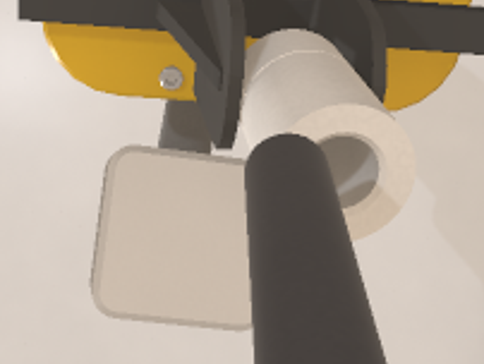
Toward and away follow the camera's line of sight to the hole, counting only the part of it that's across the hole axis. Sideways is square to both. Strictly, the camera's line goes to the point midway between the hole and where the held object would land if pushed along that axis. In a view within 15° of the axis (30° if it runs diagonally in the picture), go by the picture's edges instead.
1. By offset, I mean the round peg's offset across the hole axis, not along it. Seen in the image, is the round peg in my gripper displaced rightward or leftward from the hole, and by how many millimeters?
Leftward, 6 mm

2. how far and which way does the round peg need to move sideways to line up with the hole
6 mm right

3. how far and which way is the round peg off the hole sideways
6 mm left

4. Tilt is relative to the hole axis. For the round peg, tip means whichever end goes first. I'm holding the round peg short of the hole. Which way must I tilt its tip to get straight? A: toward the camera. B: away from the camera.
A

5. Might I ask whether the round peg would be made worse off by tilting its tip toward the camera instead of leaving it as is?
No

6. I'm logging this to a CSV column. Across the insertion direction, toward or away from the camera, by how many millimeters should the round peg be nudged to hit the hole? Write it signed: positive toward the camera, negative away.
-8

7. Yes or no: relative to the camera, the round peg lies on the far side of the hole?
No

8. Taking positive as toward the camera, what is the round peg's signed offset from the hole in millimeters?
+8 mm

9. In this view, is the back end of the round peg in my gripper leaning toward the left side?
Yes
